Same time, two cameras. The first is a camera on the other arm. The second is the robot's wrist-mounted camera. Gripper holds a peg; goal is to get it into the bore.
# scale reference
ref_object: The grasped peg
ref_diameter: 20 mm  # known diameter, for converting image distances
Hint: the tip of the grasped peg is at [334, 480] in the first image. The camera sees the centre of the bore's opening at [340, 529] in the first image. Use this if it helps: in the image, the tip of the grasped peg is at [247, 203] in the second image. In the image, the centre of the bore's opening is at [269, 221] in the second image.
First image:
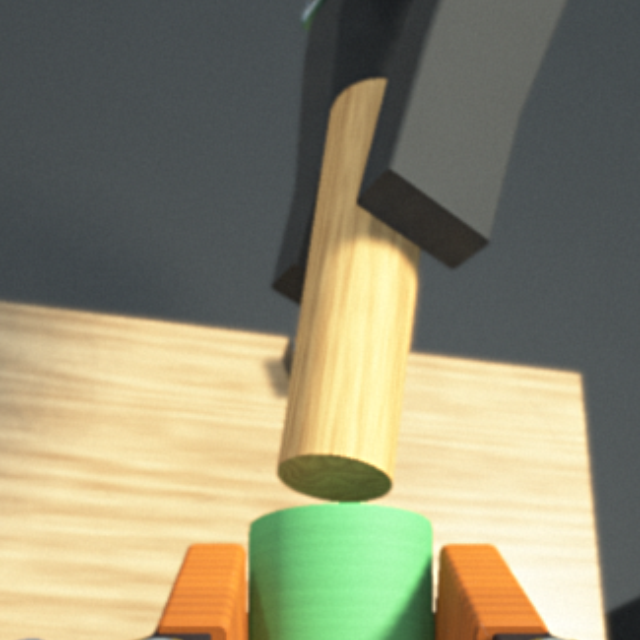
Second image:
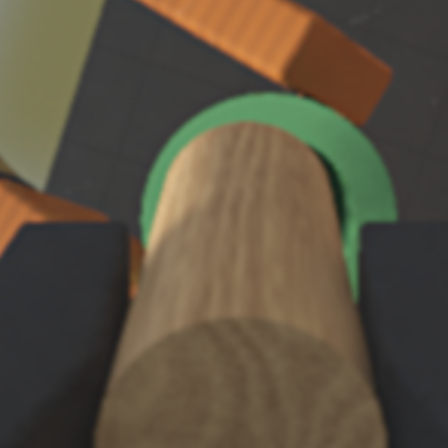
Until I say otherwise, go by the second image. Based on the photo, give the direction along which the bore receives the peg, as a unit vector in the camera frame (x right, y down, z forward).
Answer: [0.01, -0.11, 0.99]
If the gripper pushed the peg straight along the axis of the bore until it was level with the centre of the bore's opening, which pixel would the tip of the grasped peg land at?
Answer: [247, 198]
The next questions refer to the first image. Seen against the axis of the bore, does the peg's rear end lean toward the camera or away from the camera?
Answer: away
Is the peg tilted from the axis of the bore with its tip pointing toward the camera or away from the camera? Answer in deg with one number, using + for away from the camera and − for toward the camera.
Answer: -5
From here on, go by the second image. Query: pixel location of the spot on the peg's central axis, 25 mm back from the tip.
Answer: [245, 261]
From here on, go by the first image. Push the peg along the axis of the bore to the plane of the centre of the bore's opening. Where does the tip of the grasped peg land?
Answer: [334, 523]
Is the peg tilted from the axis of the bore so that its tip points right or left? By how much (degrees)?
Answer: 7° left
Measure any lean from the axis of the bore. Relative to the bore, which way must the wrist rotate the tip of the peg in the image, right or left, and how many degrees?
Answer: Right, 7 degrees
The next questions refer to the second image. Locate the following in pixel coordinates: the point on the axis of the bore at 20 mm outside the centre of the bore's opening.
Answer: [269, 238]
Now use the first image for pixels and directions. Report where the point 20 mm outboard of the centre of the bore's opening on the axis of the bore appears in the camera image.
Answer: [339, 419]
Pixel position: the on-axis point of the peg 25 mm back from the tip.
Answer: [352, 349]
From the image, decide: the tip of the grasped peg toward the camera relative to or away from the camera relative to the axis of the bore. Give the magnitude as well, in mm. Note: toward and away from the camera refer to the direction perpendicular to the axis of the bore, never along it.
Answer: 3.8 mm toward
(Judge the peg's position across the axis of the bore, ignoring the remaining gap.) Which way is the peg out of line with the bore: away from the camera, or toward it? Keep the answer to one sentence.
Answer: It is out of line toward the camera.
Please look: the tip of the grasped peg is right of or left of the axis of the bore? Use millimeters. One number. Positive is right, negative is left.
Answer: -1.0
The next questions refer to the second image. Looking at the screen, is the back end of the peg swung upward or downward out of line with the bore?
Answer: downward
